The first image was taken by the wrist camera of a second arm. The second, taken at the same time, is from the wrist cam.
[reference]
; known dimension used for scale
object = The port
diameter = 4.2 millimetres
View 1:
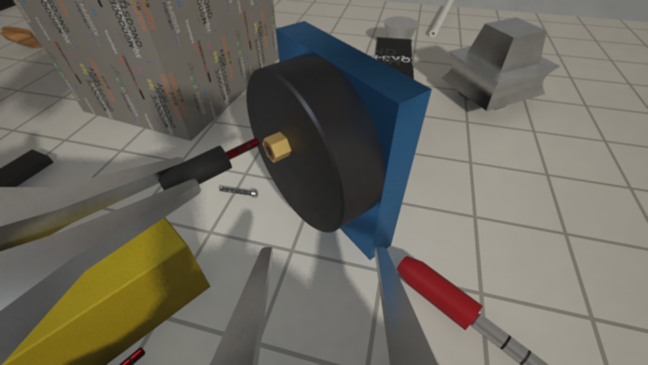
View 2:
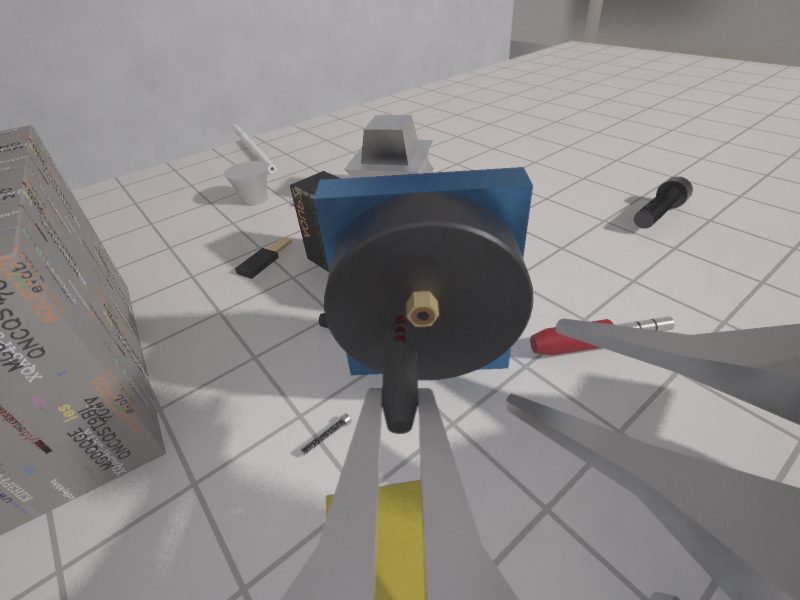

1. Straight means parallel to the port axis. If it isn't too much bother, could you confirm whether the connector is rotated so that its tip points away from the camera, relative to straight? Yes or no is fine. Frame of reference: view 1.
No
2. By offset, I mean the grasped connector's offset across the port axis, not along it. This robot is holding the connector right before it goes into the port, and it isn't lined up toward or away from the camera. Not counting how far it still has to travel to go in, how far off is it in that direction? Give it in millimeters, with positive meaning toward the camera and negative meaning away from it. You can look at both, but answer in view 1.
-5 mm
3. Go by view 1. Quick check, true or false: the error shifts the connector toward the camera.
False
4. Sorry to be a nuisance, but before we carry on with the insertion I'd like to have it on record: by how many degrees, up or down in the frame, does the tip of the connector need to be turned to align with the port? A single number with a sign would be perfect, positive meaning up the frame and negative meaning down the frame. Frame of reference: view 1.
-2.5°
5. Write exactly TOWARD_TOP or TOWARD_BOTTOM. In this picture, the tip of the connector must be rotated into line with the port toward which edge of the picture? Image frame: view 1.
TOWARD_BOTTOM
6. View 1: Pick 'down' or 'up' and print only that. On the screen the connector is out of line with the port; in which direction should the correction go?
down
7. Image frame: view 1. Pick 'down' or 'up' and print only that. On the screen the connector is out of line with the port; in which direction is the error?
up
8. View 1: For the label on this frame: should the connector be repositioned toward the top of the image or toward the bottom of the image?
Bottom
